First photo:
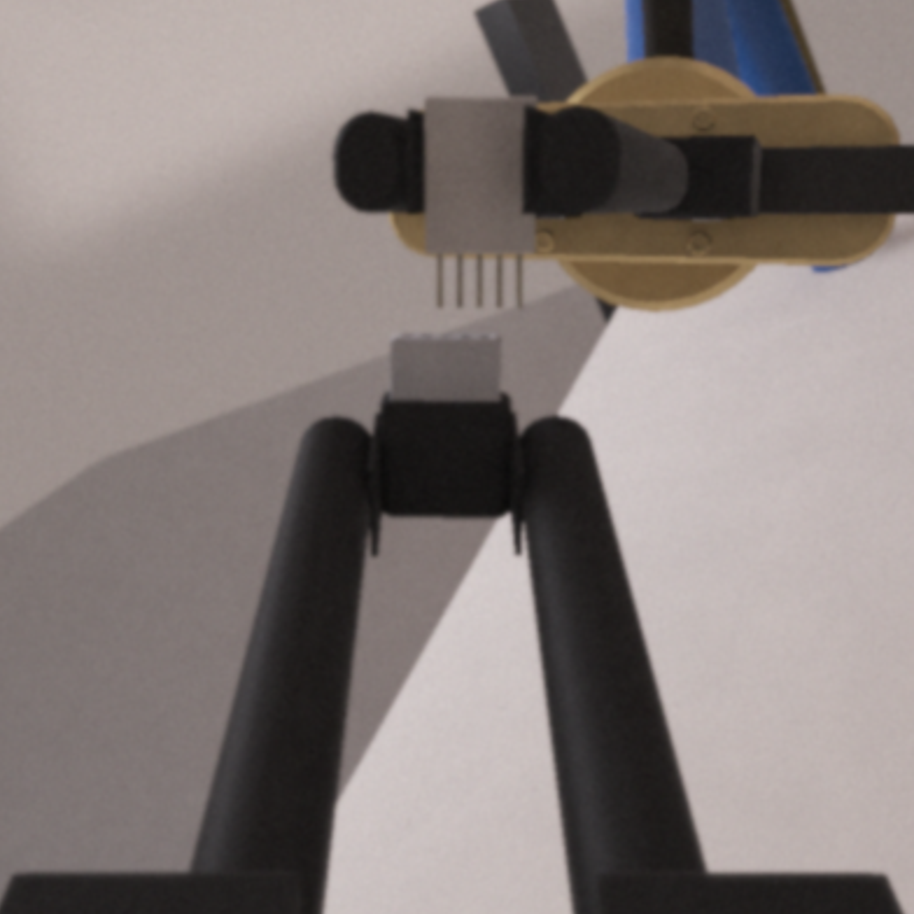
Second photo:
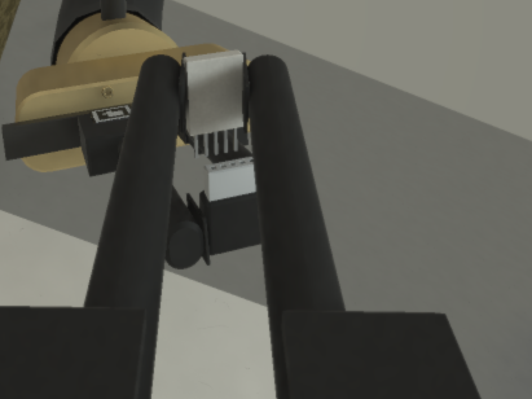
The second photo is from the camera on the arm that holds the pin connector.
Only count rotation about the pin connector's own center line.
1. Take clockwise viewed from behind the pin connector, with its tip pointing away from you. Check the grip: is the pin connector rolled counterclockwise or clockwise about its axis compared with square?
Counterclockwise
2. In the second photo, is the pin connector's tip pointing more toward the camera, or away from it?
Away
